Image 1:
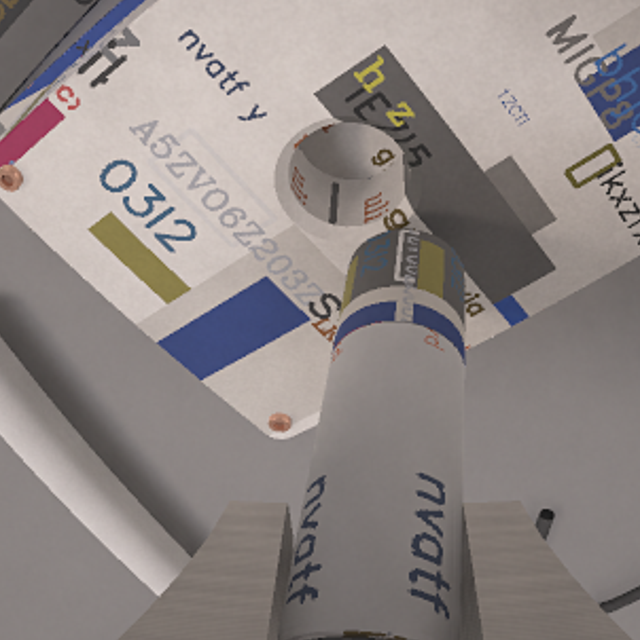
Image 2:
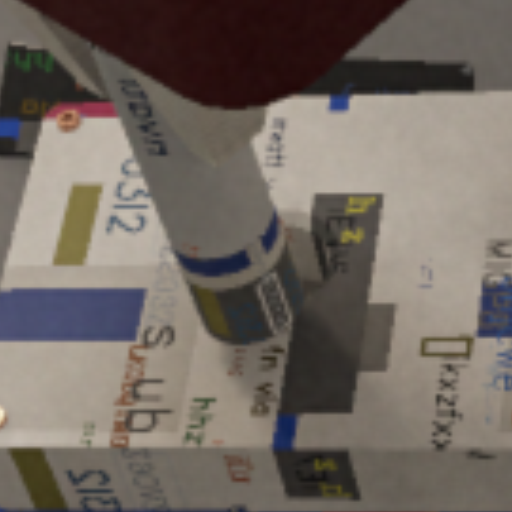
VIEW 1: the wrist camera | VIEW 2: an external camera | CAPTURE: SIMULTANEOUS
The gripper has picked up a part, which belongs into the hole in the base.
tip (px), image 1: [406, 275]
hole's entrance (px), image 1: [348, 183]
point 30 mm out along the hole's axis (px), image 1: [341, 310]
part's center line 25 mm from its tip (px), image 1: [395, 390]
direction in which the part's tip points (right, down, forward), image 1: [0.09, -0.51, 0.85]
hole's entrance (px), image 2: [275, 258]
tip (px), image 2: [252, 306]
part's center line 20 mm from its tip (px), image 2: [221, 224]
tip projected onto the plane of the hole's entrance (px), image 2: [259, 329]
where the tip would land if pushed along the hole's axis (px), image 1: [405, 252]
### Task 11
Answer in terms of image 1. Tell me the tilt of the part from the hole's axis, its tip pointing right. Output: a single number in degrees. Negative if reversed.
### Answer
5
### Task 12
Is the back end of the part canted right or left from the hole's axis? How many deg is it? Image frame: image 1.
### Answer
5° left
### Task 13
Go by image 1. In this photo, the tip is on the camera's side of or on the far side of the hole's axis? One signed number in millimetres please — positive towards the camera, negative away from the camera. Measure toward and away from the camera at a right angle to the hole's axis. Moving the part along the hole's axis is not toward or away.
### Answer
-13.3
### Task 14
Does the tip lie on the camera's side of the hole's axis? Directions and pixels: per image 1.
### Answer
no
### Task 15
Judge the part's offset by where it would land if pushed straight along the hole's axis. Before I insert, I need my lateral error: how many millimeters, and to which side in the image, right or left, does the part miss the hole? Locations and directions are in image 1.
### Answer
8.9 mm, right
